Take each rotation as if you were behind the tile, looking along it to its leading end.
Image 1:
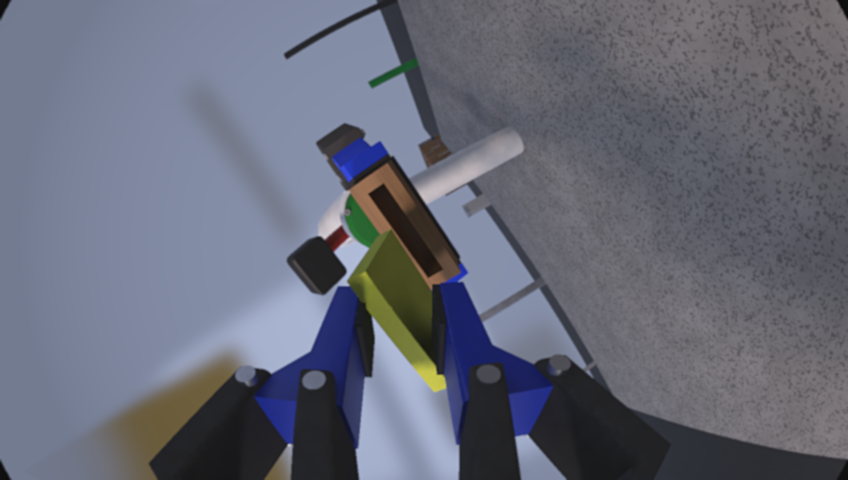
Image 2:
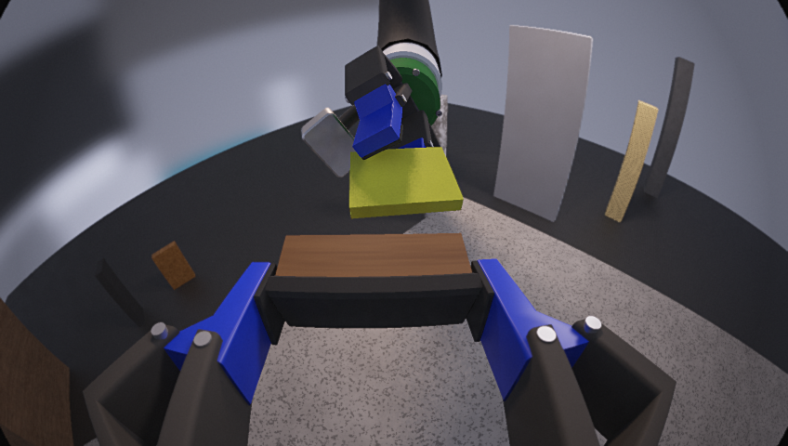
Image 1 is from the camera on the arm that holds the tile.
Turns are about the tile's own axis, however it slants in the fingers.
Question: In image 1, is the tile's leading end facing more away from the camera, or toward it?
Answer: away
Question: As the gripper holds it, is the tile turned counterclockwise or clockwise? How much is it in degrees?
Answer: counterclockwise, 30.3°
